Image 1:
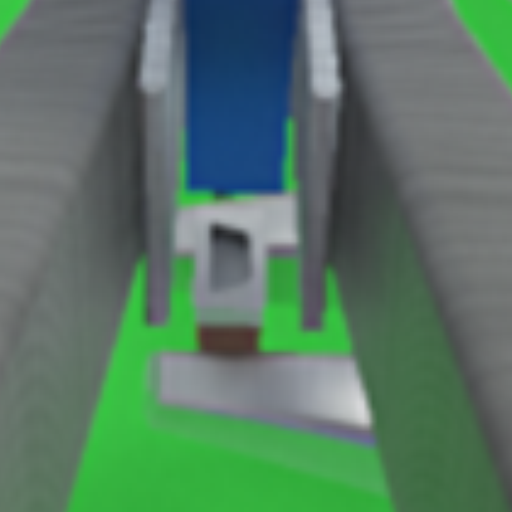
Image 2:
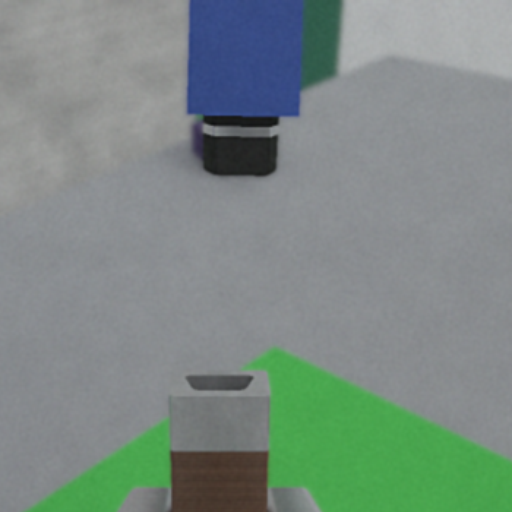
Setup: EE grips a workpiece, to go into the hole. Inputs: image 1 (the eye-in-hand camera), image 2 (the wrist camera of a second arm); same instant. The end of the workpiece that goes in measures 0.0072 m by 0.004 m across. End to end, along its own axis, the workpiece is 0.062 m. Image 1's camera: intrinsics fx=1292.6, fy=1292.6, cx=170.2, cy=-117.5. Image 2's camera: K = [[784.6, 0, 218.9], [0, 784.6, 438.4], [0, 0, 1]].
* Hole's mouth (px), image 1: (229, 257)
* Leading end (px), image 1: (235, 164)
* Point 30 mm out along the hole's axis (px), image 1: (230, 148)
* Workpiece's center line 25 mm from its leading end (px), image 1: (239, 37)
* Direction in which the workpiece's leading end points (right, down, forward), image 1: [0.03, 0.57, 0.82]
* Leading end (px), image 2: (240, 173)
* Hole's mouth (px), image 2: (219, 382)
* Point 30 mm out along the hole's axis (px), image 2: (219, 73)
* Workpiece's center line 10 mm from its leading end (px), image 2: (243, 56)
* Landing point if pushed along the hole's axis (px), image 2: (237, 384)
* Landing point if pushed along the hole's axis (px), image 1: (233, 239)

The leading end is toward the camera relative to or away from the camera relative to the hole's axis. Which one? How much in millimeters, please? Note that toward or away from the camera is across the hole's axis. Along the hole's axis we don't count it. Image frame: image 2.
Toward, 0.4 mm

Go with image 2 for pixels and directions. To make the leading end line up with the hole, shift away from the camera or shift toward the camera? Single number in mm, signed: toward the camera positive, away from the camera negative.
-0.4

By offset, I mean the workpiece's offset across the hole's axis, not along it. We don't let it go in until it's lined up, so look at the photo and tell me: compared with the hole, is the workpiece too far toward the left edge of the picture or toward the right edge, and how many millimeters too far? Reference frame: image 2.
Toward the right edge, 2.0 mm

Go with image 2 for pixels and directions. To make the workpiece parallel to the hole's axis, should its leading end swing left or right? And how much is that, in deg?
Right, 1 degree
